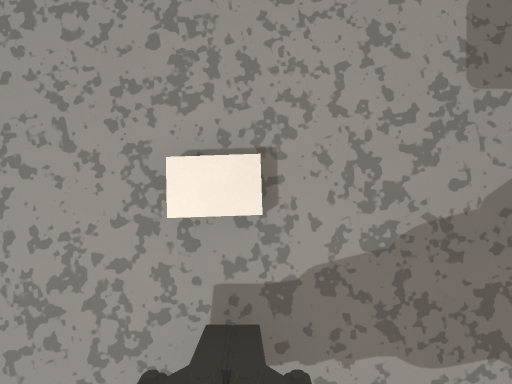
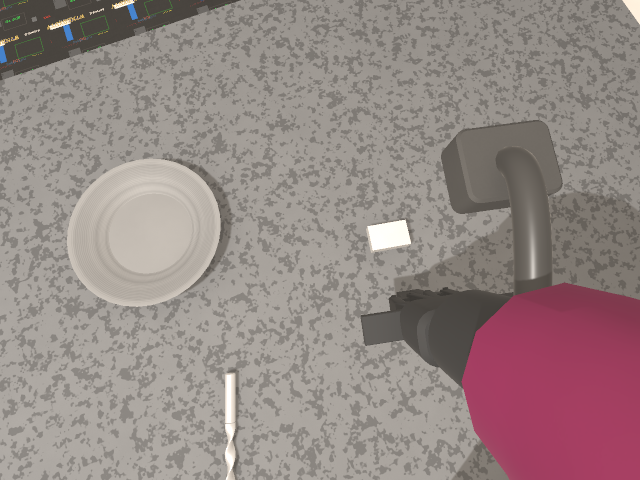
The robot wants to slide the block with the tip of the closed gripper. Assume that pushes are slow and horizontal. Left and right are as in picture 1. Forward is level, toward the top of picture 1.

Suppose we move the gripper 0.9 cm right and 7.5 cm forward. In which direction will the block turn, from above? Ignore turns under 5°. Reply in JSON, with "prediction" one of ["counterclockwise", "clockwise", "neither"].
{"prediction": "counterclockwise"}

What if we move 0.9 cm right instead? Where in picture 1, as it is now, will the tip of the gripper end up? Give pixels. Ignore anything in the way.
(255, 350)

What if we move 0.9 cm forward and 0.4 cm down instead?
(233, 325)
